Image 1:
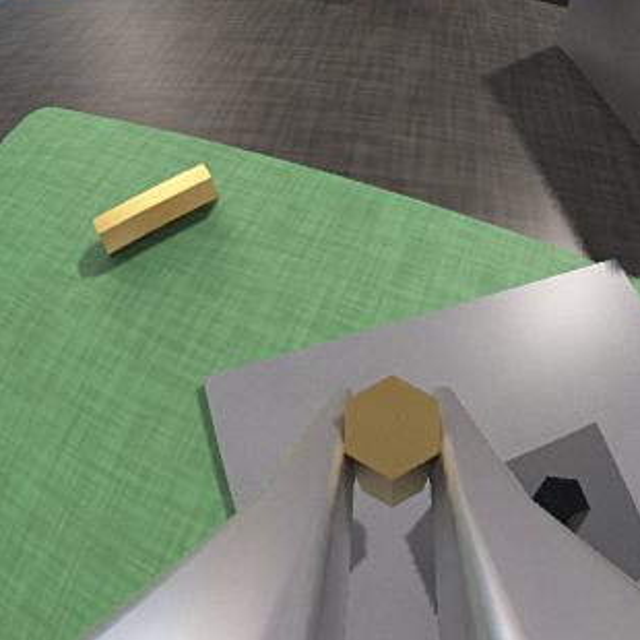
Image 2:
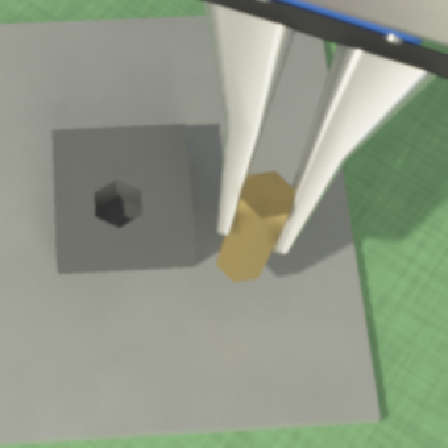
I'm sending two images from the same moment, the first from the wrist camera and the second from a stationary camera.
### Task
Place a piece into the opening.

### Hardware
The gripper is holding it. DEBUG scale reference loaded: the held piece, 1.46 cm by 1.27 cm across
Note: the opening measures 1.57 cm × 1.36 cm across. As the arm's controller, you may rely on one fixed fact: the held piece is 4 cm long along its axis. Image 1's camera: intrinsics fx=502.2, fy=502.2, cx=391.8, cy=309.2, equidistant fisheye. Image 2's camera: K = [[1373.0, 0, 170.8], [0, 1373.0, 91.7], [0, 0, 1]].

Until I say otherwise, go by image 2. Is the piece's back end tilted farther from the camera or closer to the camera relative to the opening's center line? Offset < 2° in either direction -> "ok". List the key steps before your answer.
Tip at [240, 260]
30 mm back along its center line: [260, 212]
If it were straight, that would be at [249, 213]
The difference has a component of 2.1 px farther from the camera
At about 3.45 px/mm, that's 2.1 / 3.45 = 0.6 mm
Its back end leans asin(0.6 / 30) = 1° that way, so its tip points closer to the camera
Answer: ok
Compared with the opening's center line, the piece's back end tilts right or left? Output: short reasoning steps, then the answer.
Tip at [240, 260]
30 mm back along its center line: [260, 212]
If it were straight, that would be at [249, 213]
The difference has a component of 11.5 px right
At about 3.83 px/mm, that's 11.5 / 3.83 = 3.0 mm
Its back end leans asin(3.0 / 30) = 6° that way, so its tip points left
Answer: Right
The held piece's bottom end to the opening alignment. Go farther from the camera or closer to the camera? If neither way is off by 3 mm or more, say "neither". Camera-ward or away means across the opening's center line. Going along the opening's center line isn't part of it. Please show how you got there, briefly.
Image 2: tip at [240, 260], opening at [118, 203]
Image 1: tip at [392, 473], opening at [560, 506]
Let g be the gap along the axis, d the offset away from image 2's camera, and s the offset to the right in image 2
s ≈ 36.0 mm
In image 2 it looks -15.9 mm out along the axis: 0.44 g + 0.89 d - 0.09 s = -15.9
In image 1 it looks -17.8 mm across the axis (down is positive): 1.0 d - 0.07 s = -17.8
Solving: g = 2.1 mm, d = -15.3 mm
Answer: Farther
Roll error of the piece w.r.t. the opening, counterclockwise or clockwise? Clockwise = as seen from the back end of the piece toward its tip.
Clockwise
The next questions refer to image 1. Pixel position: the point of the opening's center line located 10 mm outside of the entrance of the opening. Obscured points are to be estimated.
[579, 499]
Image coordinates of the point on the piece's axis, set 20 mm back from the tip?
[392, 455]
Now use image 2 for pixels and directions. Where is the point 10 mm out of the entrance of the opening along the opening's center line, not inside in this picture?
[118, 187]
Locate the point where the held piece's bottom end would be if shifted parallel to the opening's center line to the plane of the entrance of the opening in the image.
[239, 264]
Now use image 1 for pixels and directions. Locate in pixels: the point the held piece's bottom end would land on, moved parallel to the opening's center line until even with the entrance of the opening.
[391, 476]
